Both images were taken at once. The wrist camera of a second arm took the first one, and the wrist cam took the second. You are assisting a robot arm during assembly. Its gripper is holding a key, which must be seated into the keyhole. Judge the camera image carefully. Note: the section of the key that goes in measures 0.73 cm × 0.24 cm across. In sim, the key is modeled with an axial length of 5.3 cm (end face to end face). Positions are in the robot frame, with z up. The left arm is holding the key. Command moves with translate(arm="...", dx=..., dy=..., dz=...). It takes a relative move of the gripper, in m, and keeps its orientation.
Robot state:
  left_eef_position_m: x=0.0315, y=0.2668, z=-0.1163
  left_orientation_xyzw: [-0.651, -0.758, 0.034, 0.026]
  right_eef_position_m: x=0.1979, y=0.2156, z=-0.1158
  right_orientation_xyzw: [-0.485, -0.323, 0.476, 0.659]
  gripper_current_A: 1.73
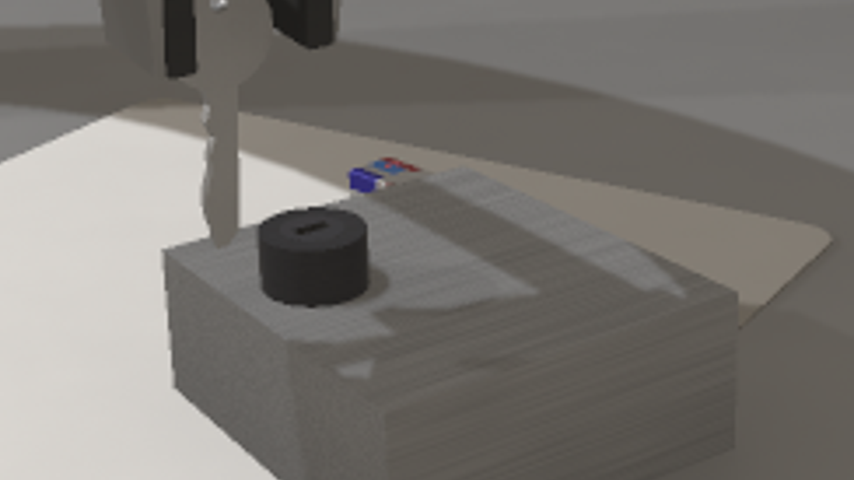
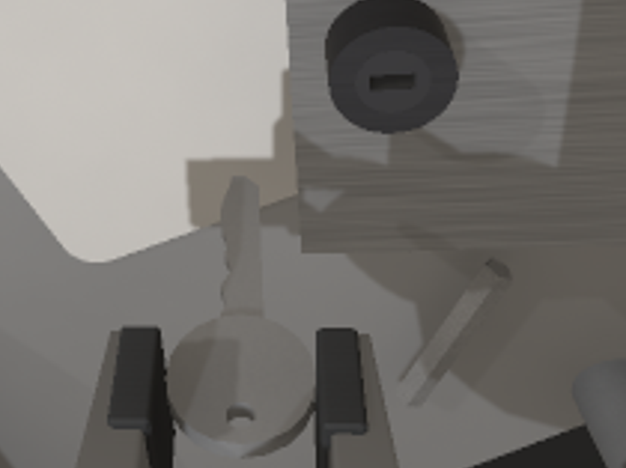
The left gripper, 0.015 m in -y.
translate(arm="left", dx=0.0000, dy=-0.0150, dz=0.0000)
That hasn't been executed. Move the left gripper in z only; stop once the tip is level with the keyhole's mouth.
translate(arm="left", dx=0.0000, dy=0.0000, dz=-0.0088)
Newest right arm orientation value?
[-0.485, -0.323, 0.476, 0.659]
